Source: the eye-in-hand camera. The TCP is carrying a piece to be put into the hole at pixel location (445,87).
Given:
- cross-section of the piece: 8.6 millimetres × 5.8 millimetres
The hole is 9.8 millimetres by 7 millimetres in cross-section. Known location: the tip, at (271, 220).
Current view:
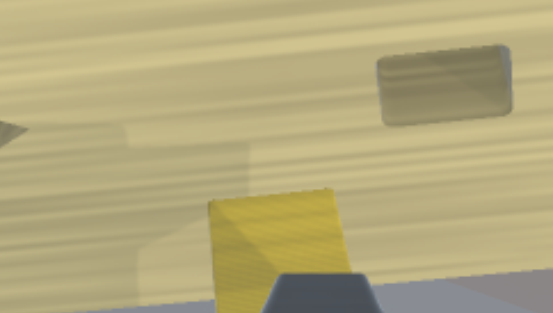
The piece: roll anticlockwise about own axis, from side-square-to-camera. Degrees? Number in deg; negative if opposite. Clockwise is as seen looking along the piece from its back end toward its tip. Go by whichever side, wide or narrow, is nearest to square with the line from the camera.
-5
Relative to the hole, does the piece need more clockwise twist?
No.
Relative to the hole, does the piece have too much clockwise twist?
Yes.
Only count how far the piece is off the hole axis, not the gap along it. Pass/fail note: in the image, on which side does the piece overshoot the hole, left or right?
Left
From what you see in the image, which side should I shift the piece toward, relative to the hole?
The right
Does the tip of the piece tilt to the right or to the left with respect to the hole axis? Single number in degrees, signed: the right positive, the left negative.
-8
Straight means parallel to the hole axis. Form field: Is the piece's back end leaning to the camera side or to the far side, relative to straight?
The back end leans 3° to the camera side.
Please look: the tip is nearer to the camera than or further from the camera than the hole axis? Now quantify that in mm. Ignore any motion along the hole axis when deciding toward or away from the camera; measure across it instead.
Further, 4 mm
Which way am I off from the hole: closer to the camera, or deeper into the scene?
Deeper into the scene.
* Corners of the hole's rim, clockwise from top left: (373, 57), (510, 43), (513, 115), (382, 128)
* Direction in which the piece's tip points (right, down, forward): [-0.14, -0.51, 0.85]
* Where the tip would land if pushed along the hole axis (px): (273, 134)
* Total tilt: 8°
